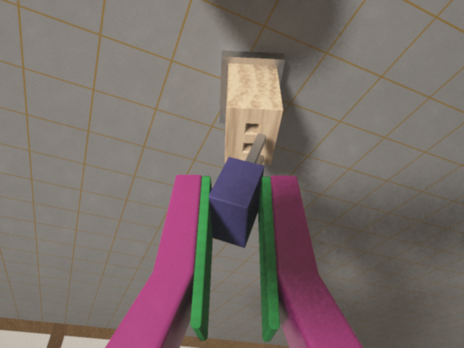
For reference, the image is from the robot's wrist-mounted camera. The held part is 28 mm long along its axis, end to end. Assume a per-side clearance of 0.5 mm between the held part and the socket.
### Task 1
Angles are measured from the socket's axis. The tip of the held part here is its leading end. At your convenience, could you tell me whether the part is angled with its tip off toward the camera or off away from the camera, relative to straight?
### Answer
Away

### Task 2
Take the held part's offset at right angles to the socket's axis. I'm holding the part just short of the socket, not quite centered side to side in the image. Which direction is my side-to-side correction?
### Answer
Leftward.

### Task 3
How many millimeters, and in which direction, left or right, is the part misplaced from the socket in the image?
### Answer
3 mm, right

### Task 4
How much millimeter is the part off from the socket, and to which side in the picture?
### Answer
3 mm to the right

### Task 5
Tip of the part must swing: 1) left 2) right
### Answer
1
